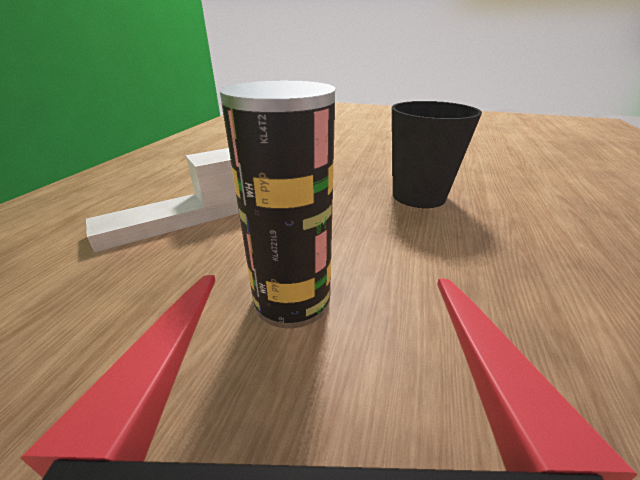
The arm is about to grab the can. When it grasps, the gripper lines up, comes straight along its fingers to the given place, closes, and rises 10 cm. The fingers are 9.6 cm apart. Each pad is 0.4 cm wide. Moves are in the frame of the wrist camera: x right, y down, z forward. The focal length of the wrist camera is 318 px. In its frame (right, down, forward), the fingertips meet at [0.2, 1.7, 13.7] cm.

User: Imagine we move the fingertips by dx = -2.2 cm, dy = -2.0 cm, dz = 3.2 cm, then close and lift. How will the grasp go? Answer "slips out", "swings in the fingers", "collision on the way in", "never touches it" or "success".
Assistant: slips out
